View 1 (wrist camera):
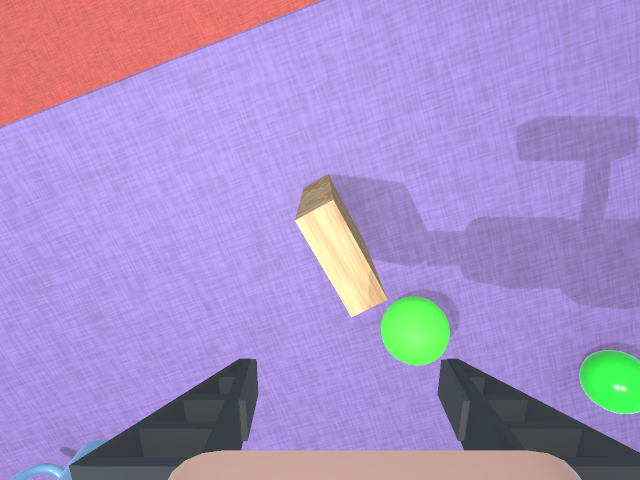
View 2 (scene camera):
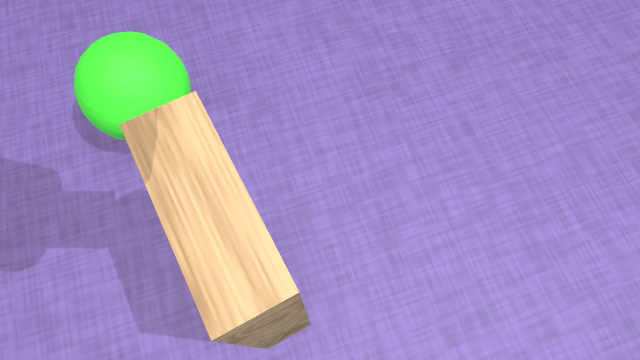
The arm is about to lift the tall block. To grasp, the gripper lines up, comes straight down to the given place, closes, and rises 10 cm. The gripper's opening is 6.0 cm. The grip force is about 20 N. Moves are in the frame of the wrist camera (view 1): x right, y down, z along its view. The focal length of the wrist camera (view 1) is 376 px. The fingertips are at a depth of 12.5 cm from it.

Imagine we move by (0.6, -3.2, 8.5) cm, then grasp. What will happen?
The fingers miss it, and close on air.

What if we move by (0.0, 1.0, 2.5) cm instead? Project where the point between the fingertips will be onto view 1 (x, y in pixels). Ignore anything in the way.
(343, 378)

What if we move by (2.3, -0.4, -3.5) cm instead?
(454, 413)

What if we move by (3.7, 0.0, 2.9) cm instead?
(434, 350)

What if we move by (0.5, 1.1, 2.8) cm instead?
(354, 377)

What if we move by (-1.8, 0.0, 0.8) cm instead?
(296, 368)

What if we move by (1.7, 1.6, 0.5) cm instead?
(396, 416)

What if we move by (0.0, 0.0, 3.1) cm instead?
(342, 349)

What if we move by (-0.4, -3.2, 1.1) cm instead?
(336, 275)
